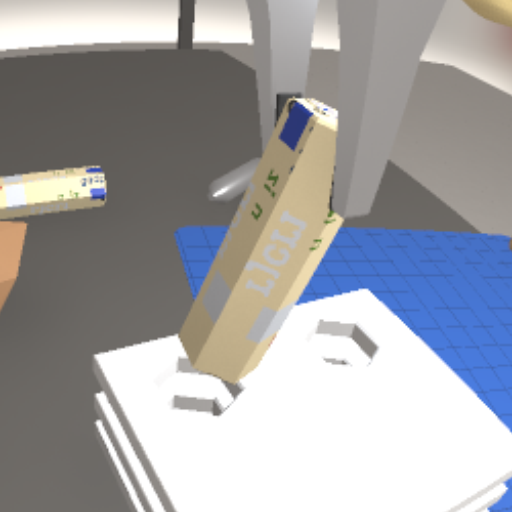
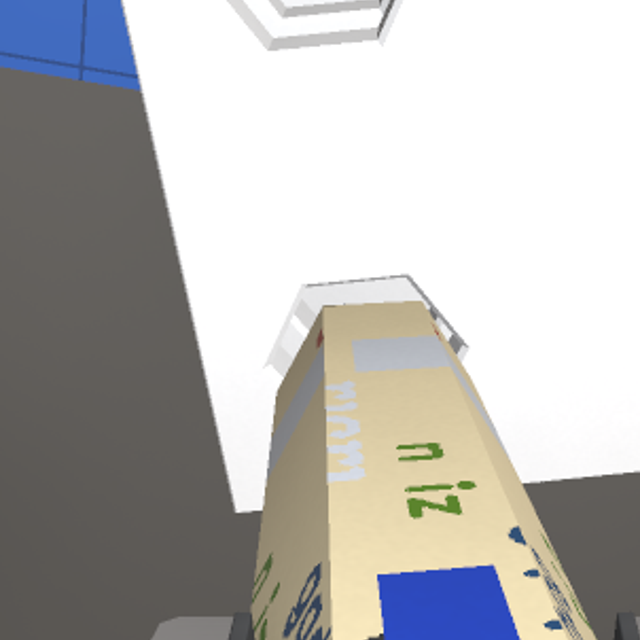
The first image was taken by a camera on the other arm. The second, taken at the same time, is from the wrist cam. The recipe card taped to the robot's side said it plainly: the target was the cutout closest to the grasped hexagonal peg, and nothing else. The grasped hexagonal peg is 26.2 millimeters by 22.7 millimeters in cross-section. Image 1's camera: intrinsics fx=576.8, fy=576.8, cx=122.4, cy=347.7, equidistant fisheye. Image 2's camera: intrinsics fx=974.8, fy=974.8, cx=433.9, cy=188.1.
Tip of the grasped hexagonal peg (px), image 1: (216, 354)
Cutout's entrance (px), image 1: (197, 383)
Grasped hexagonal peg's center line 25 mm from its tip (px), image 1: (250, 290)
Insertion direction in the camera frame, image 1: [-0.01, 0.75, 0.66]
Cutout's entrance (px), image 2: (366, 358)
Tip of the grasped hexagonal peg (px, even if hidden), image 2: (374, 383)
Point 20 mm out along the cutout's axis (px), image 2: (362, 444)
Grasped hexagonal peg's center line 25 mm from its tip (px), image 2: (388, 458)
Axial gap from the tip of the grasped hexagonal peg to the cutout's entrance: 12.6 mm
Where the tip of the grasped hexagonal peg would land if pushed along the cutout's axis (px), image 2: (376, 333)
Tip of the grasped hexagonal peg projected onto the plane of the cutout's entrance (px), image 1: (211, 383)

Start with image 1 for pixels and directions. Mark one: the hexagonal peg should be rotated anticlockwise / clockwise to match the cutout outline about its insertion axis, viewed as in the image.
anticlockwise

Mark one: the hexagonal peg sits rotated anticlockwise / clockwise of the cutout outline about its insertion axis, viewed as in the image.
clockwise

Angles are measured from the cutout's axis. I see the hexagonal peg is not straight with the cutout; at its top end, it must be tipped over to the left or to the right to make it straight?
It must be tipped to the left.

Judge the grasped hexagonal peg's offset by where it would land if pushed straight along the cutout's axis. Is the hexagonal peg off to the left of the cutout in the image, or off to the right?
It's off to the right.

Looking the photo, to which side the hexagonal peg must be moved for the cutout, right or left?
Left
